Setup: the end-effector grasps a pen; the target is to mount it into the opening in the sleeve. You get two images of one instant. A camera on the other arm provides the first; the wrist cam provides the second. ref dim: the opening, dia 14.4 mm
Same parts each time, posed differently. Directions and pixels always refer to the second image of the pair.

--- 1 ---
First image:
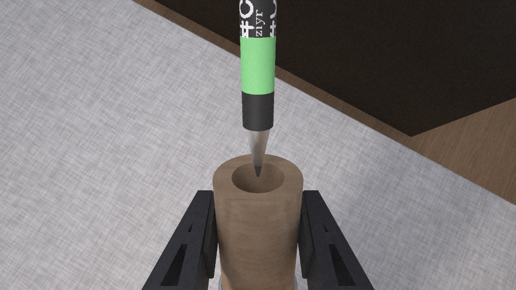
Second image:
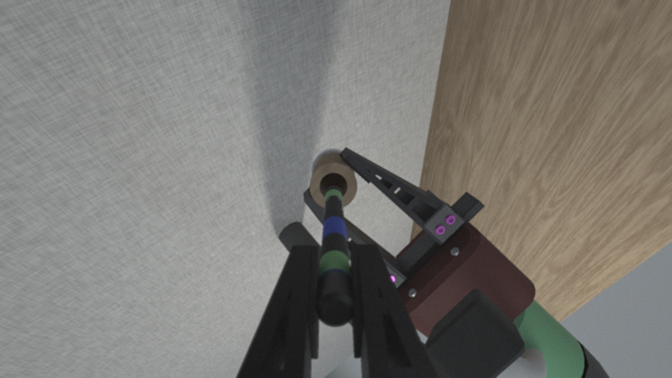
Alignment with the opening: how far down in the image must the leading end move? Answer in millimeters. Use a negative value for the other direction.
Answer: 0.0
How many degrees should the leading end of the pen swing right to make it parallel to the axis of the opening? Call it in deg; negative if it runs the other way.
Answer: 0
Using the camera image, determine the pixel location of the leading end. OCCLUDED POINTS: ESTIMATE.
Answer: (333, 186)
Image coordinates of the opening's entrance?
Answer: (333, 186)
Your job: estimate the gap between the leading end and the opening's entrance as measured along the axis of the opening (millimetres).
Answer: 0.1 mm

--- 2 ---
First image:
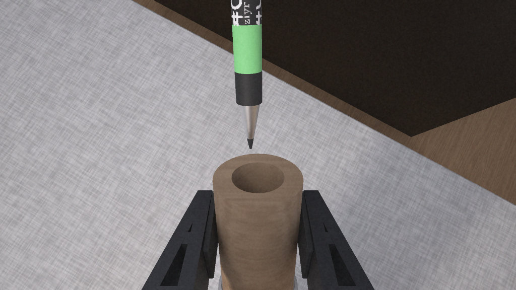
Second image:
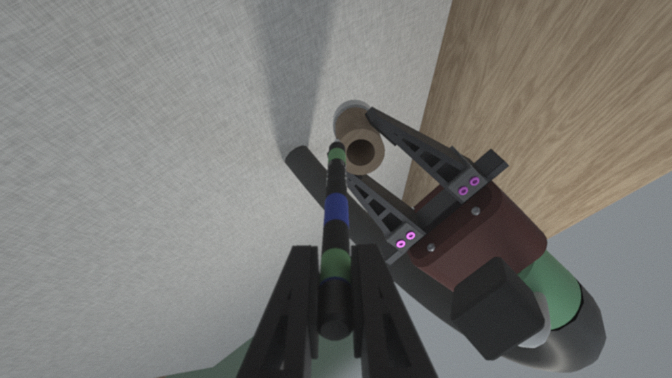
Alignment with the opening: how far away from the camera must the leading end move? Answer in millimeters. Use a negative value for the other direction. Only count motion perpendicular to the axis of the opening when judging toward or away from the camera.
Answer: 9.4
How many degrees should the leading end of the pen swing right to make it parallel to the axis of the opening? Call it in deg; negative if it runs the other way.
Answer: -1
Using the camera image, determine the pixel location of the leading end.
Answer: (337, 138)
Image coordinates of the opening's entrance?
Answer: (360, 152)
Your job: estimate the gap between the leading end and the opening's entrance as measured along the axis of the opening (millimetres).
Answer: 0.9 mm

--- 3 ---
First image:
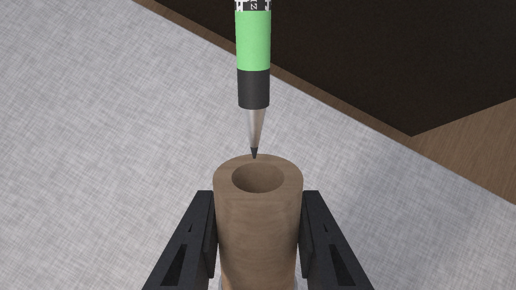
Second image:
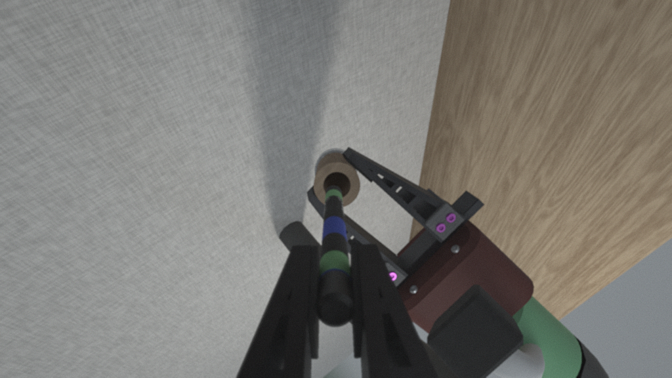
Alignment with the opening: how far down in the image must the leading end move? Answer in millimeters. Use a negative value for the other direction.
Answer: 0.4
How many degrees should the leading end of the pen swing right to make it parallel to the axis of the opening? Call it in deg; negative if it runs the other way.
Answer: 0
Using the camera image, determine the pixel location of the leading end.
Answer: (333, 186)
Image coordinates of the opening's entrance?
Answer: (336, 185)
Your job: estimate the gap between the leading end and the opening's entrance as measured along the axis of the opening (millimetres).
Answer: 4.9 mm

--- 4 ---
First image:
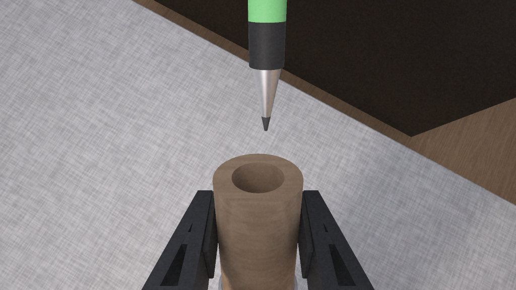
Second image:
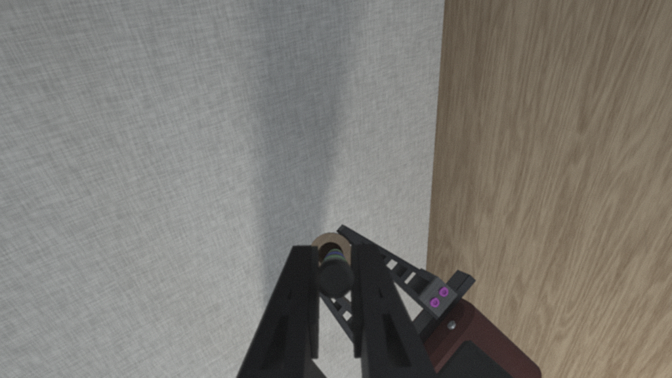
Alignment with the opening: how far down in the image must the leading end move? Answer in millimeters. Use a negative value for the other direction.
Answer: 0.1
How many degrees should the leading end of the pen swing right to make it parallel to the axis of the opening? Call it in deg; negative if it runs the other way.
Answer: 0
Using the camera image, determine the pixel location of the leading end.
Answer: (335, 255)
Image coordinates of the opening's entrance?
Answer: (330, 255)
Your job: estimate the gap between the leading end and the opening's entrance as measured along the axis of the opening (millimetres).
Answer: 14.9 mm
